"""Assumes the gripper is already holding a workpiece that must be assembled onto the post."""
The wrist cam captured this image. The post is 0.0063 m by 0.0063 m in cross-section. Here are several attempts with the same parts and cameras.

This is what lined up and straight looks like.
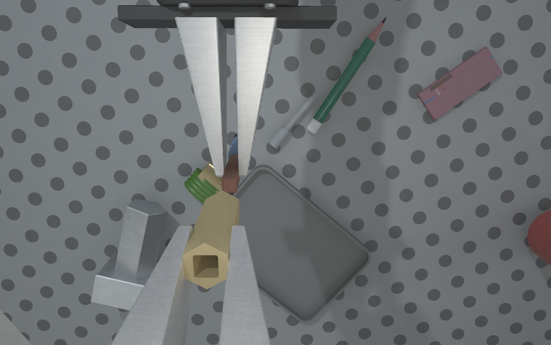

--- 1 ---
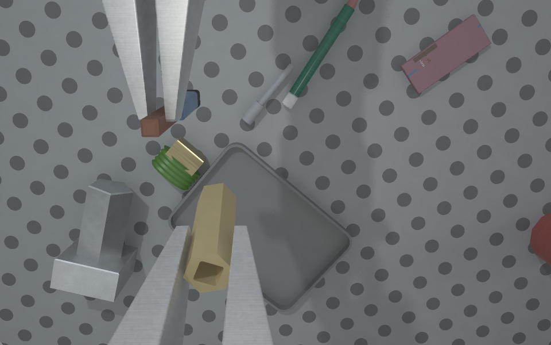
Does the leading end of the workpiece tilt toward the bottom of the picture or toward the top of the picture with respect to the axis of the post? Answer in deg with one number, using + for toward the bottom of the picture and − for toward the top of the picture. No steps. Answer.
-8
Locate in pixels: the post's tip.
(149, 128)
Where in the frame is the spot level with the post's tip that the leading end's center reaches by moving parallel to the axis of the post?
(218, 195)

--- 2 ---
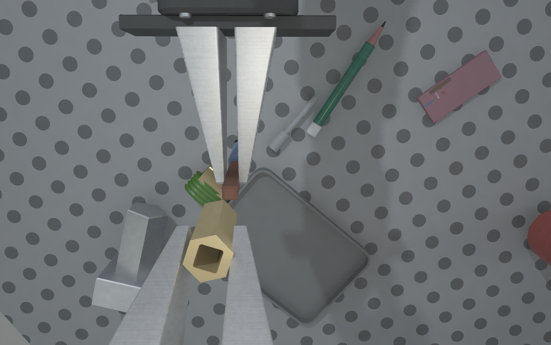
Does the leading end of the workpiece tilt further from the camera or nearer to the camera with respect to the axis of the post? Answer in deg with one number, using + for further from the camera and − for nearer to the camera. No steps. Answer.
+8
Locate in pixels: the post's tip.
(229, 193)
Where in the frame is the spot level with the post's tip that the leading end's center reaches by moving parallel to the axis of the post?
(225, 193)

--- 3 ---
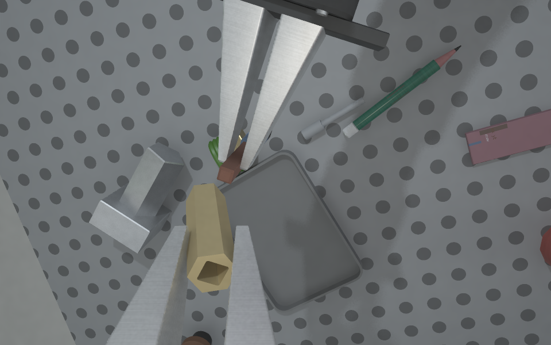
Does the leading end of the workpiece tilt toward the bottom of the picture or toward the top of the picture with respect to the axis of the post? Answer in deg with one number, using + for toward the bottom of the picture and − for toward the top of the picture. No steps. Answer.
-6
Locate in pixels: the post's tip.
(224, 175)
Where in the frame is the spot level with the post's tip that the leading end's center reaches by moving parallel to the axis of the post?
(224, 175)

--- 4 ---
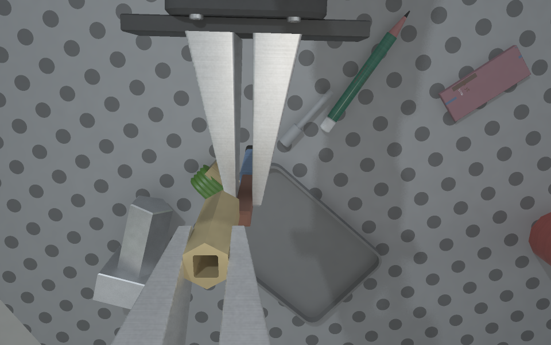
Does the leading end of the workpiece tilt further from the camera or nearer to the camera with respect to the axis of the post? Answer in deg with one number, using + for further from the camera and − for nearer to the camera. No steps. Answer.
+3
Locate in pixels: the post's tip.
(241, 220)
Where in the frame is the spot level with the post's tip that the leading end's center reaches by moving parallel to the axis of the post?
(223, 204)

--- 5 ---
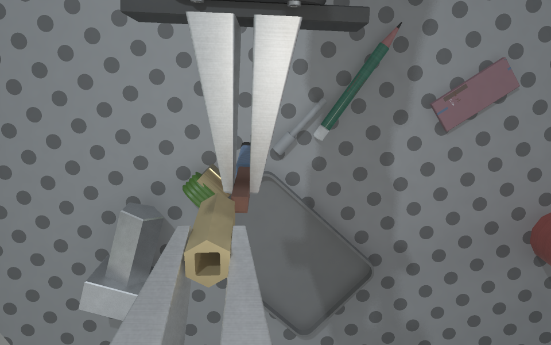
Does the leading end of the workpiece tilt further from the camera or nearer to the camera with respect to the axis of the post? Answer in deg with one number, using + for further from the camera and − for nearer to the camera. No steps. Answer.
+3
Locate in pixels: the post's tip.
(239, 205)
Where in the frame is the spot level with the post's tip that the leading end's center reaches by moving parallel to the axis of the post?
(219, 208)

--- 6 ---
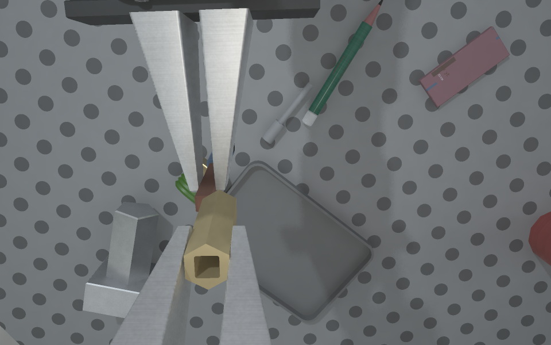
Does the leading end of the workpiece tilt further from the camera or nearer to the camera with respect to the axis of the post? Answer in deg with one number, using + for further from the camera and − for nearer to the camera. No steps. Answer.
+2
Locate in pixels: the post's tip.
(203, 204)
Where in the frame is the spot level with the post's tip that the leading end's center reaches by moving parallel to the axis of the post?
(220, 205)

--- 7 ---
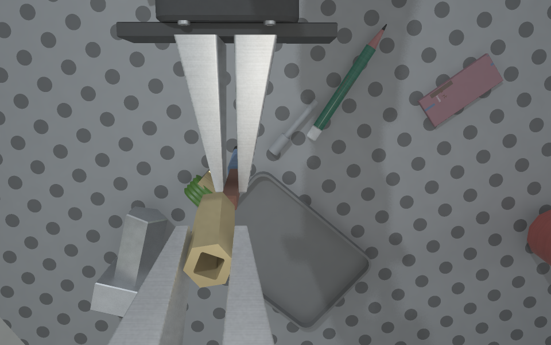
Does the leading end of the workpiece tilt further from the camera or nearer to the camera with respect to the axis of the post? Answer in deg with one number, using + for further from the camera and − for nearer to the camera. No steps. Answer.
+2
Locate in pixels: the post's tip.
(228, 203)
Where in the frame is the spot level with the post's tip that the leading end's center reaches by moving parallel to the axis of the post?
(221, 189)
